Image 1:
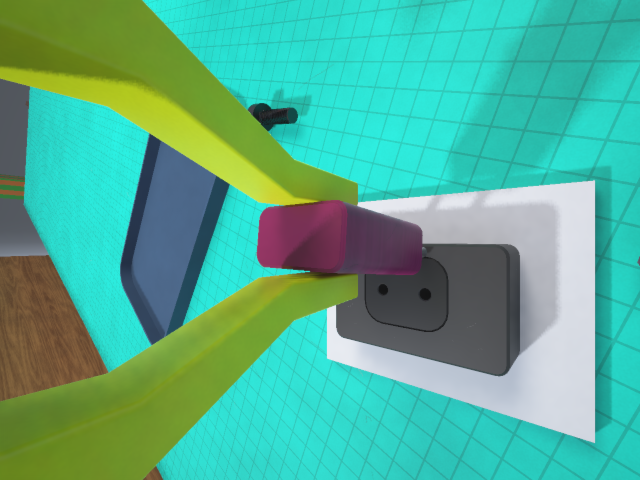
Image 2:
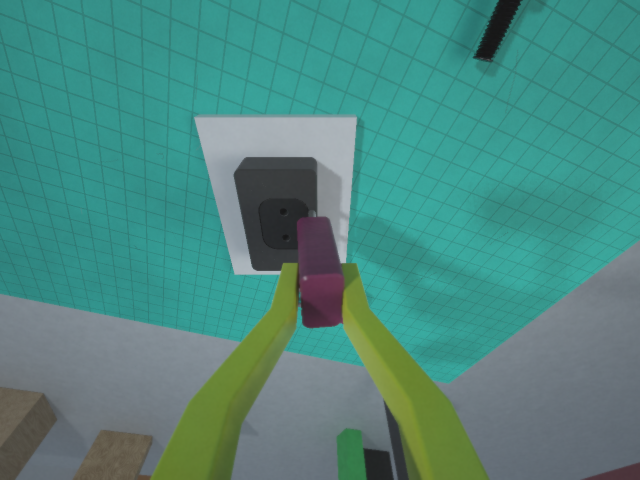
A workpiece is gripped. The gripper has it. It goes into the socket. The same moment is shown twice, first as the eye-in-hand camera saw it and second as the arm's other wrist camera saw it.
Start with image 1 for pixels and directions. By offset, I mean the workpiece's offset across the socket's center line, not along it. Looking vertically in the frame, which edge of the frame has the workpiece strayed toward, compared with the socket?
The top edge
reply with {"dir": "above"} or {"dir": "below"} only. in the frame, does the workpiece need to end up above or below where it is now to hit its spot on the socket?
{"dir": "below"}
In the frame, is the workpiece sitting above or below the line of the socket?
Above
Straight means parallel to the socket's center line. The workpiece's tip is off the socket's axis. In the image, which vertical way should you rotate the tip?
Up
